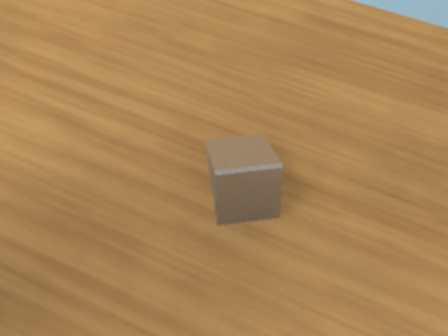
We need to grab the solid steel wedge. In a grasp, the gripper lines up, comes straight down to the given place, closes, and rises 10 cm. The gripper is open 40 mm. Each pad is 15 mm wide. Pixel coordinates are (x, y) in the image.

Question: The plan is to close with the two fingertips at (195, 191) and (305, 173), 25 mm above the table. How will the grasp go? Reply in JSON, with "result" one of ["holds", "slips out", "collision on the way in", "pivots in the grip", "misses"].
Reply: {"result": "holds"}
